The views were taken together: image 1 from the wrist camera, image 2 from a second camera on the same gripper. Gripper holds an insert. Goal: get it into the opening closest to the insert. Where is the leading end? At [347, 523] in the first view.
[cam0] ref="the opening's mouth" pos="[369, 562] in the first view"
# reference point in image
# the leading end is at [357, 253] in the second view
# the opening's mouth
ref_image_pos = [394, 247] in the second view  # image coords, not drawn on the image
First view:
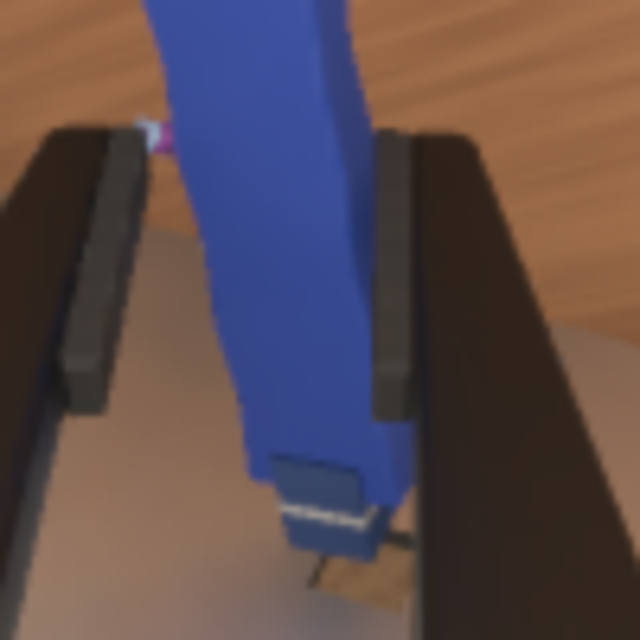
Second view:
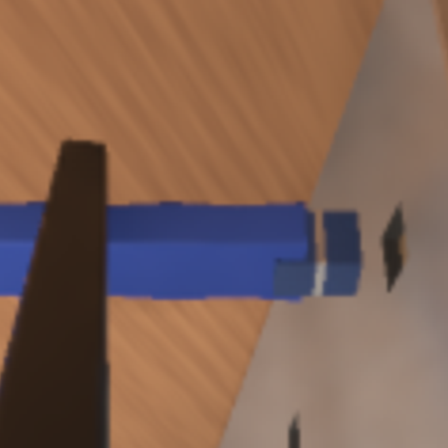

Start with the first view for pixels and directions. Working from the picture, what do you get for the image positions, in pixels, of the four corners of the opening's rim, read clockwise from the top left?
[340, 513], [430, 538], [400, 614], [307, 587]

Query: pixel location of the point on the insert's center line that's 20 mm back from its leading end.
[304, 300]

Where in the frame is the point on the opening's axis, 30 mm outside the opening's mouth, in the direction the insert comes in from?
[377, 238]

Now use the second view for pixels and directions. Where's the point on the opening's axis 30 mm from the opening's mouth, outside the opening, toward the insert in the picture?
[96, 221]

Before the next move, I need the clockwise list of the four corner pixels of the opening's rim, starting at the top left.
[399, 200], [408, 257], [388, 295], [381, 238]

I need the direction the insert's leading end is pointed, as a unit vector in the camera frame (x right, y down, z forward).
[1.00, 0.00, -0.08]

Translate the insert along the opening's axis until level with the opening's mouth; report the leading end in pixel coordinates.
[389, 256]

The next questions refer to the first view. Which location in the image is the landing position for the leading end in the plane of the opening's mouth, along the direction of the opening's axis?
[347, 554]

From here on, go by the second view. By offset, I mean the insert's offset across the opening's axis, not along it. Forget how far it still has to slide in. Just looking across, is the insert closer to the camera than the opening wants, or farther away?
farther away

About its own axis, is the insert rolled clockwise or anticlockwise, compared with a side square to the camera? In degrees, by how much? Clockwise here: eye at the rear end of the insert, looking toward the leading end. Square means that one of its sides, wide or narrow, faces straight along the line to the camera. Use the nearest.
Can't tell exactly from this view: probably between 12° anticlockwise and 41° anticlockwise. A closer look or another angle would help.

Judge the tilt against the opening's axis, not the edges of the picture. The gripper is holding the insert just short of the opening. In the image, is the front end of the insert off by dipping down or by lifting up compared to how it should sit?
up

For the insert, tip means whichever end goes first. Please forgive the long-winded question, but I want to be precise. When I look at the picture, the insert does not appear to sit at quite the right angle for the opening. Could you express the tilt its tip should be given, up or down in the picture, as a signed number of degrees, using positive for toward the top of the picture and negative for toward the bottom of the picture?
-5°

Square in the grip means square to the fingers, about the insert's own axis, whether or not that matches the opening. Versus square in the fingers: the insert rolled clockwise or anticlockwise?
Clockwise

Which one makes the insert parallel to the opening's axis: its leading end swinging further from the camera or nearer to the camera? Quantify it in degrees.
8° further

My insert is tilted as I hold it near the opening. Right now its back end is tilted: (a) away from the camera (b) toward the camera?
a
